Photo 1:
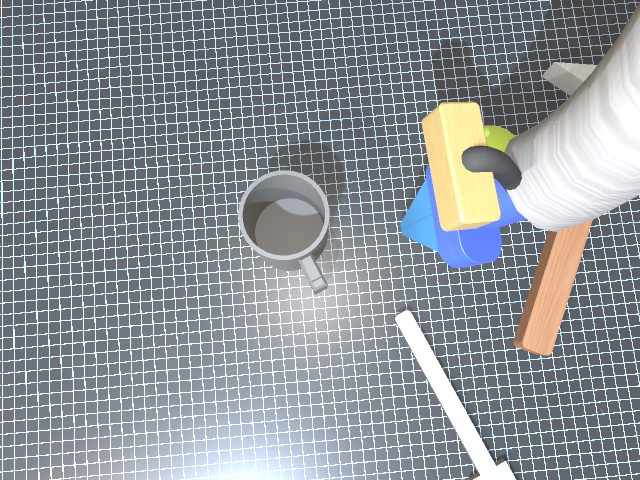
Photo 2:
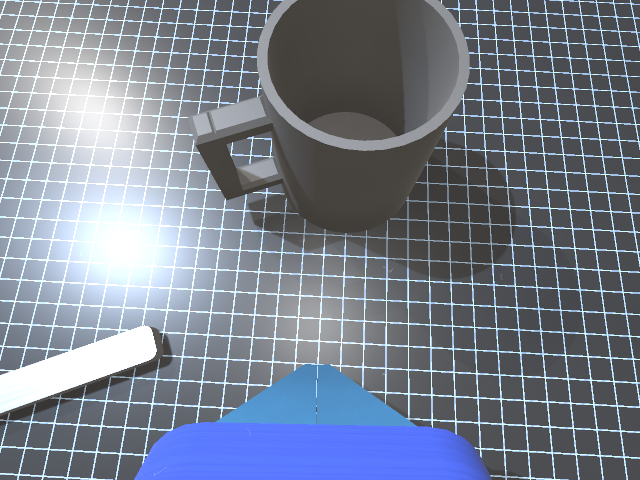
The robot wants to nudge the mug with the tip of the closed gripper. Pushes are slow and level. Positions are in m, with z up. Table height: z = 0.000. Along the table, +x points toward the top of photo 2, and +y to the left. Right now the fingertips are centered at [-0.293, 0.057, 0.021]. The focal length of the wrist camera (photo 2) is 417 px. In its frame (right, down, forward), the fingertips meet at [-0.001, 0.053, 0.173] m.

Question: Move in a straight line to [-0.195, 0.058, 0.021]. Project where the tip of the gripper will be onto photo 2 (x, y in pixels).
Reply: [315, 155]

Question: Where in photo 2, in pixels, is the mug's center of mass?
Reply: [338, 136]

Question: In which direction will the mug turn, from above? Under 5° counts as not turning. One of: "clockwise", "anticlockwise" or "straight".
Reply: clockwise

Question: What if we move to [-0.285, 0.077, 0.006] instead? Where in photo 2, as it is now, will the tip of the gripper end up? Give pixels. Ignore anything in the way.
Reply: [273, 348]

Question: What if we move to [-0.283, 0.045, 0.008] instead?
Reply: [344, 343]
